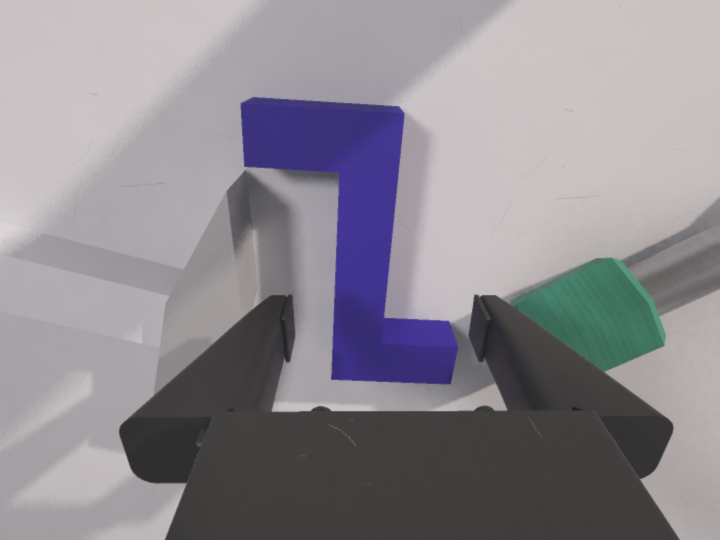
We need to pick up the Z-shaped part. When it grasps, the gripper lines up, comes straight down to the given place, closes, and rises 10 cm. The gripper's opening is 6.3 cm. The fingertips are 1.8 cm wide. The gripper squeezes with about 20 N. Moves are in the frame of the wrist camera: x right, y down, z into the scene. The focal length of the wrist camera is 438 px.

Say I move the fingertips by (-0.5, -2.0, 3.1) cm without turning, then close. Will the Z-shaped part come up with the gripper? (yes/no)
yes
